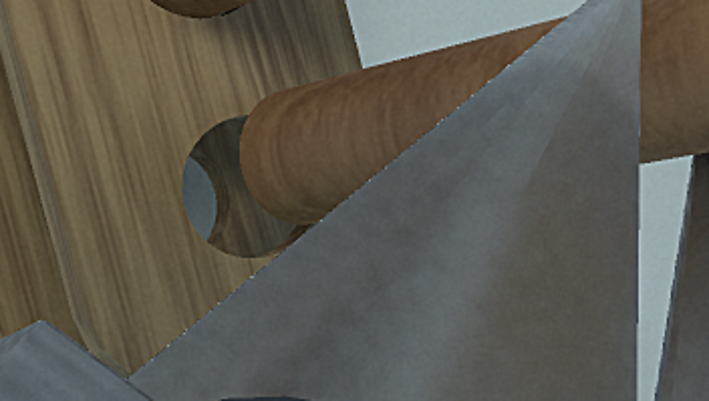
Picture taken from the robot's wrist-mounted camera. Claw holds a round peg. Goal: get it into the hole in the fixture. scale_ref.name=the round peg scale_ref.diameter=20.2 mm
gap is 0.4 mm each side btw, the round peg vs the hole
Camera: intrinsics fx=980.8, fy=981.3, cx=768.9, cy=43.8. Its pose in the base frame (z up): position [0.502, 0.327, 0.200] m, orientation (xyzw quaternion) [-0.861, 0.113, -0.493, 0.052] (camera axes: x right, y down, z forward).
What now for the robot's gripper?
Tilt the round peg's rear end 7° toward the viewer, pivoting on its tip. Shift the round peg 2.8 mm toward the bottom of the picture and 4.1 mm toward the viewer. Then guide it straight in.

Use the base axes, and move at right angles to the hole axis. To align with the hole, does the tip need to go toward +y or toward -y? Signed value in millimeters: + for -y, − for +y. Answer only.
2.6

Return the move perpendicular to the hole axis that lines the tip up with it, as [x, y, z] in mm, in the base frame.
[-4.2, -2.6, 0.0]

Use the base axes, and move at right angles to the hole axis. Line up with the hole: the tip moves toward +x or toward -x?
-x

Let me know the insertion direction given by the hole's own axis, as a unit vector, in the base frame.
[0.00, 0.00, -1.00]

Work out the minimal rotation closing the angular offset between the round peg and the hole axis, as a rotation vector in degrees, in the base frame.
[-1, -7, 0]

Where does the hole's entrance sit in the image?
(255, 185)

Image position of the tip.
(291, 157)

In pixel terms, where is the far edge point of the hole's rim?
(319, 170)

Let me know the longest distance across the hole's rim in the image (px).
143 px

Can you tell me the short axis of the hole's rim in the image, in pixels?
138 px

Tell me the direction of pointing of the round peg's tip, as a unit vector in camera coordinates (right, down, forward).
[-0.90, 0.20, 0.39]

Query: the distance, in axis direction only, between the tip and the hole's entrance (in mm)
3.6 mm

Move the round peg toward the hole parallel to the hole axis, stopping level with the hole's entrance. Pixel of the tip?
(277, 161)

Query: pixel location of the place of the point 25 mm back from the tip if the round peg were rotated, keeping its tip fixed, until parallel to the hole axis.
(400, 131)
